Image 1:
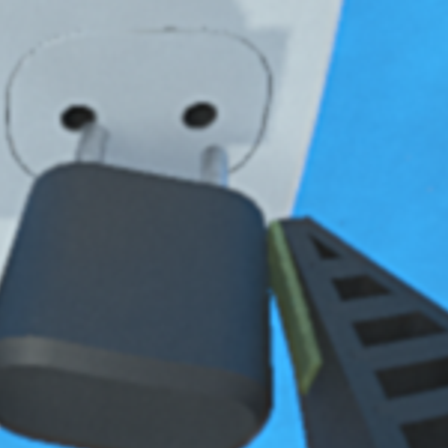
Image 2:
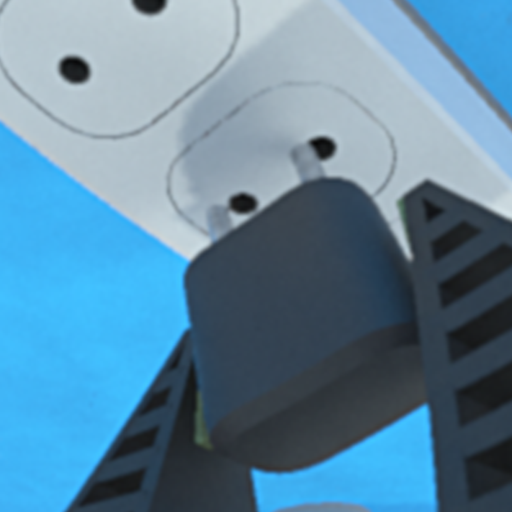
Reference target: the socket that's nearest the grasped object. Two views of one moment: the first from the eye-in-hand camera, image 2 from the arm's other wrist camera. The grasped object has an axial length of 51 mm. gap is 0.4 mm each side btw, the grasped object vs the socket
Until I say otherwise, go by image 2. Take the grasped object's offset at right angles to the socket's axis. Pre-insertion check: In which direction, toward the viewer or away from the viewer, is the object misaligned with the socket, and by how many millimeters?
Toward the viewer, 1.0 mm
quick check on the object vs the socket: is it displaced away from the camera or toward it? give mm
toward the camera, 1.0 mm
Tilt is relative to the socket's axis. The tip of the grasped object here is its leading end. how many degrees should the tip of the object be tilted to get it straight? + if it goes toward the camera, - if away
+3.8°
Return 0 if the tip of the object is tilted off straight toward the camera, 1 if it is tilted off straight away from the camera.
1
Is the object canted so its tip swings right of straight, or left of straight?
Left
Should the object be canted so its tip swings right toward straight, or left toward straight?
Right
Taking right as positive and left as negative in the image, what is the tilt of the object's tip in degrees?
-10.9°
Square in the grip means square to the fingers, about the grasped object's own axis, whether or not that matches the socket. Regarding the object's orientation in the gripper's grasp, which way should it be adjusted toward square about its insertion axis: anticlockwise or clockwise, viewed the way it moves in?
Anticlockwise
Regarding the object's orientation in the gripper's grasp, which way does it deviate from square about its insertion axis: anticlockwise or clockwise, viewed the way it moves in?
Clockwise
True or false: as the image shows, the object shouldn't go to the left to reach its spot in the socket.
True
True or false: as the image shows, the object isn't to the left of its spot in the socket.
False
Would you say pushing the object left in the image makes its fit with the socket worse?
Yes
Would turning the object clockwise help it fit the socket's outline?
No.
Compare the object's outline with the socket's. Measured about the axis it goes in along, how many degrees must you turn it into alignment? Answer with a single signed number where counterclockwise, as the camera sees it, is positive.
+7.2 degrees
